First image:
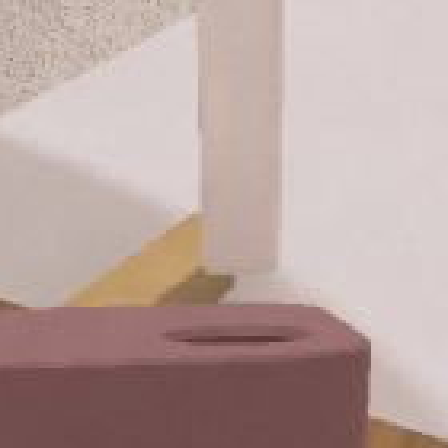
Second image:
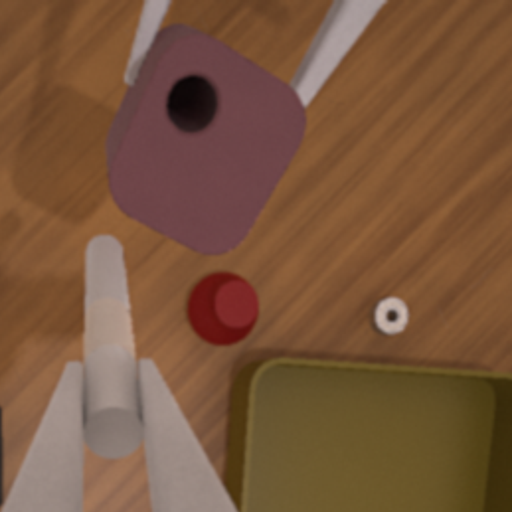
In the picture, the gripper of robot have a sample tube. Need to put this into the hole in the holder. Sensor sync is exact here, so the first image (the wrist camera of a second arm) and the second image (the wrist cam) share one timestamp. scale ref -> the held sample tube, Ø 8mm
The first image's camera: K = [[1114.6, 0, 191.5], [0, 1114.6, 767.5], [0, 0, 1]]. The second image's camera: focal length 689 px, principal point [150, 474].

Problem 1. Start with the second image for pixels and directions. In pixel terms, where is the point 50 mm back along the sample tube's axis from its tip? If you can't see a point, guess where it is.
[109, 352]
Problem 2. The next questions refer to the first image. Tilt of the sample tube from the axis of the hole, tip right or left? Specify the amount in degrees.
0°
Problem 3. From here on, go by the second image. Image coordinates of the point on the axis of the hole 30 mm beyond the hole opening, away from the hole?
[214, 132]
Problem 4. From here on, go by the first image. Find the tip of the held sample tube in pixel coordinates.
[240, 272]
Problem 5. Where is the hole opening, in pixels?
[236, 334]
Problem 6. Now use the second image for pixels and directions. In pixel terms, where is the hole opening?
[192, 105]
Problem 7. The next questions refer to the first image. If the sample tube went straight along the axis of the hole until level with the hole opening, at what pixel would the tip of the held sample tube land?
[240, 293]
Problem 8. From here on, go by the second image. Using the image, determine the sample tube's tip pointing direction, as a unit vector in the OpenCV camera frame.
[-0.07, -0.58, 0.81]
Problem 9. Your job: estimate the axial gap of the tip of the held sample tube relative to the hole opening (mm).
2.0 mm
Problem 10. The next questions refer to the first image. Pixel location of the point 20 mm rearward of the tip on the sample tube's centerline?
[240, 39]
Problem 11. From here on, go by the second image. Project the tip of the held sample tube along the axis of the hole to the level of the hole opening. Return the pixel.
[104, 249]
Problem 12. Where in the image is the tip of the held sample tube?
[104, 251]
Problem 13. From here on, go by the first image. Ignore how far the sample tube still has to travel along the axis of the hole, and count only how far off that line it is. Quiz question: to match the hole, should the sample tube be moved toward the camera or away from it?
Toward it
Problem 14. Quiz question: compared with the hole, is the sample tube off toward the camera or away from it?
Away from it
